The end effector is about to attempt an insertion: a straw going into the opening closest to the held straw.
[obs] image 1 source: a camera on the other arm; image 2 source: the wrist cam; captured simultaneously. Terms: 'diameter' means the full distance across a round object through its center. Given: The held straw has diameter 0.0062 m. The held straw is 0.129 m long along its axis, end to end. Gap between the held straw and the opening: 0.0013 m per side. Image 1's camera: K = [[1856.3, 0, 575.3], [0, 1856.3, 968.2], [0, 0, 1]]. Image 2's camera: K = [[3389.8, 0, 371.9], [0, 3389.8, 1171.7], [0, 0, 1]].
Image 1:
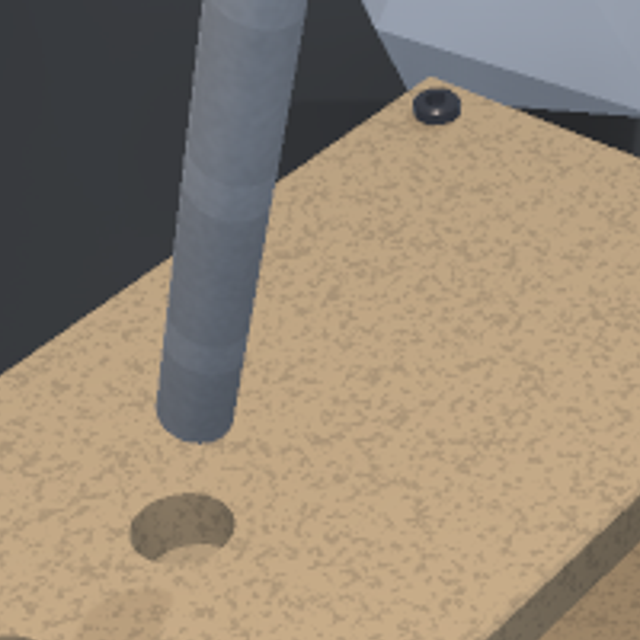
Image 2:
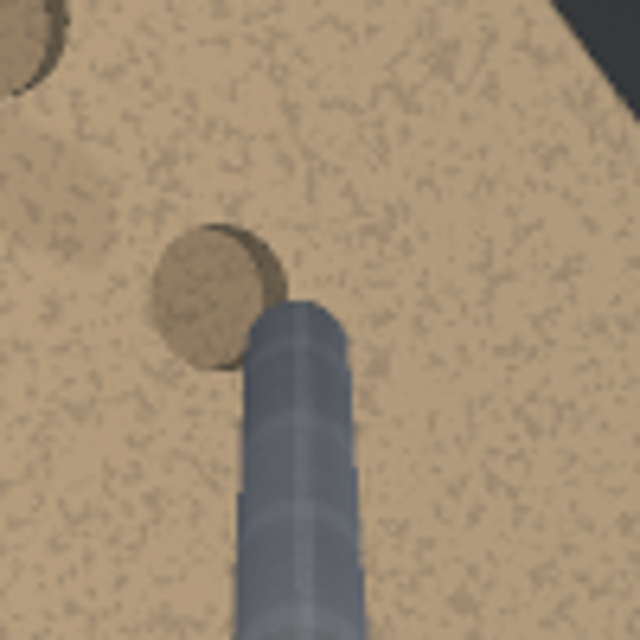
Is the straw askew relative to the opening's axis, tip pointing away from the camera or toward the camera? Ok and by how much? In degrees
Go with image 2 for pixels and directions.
away, 17 degrees
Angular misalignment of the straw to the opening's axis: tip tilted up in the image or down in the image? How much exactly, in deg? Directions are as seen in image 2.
up, 14 degrees
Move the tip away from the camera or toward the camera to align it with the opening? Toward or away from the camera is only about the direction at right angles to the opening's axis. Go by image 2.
toward
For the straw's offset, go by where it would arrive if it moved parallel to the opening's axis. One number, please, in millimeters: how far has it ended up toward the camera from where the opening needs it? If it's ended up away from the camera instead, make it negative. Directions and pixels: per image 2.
-2 mm
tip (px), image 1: (195, 411)
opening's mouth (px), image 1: (182, 528)
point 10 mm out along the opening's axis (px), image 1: (158, 431)
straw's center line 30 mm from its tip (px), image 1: (236, 127)
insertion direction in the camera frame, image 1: [0.02, 0.58, 0.81]
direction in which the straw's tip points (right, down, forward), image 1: [-0.27, 0.36, 0.89]
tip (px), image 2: (297, 351)
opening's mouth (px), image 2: (219, 298)
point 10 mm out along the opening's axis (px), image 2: (265, 297)
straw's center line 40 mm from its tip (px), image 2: (299, 555)
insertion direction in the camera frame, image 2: [-0.31, -0.23, 0.92]
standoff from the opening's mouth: 10 mm
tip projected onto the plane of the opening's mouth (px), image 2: (251, 350)
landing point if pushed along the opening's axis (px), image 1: (216, 506)
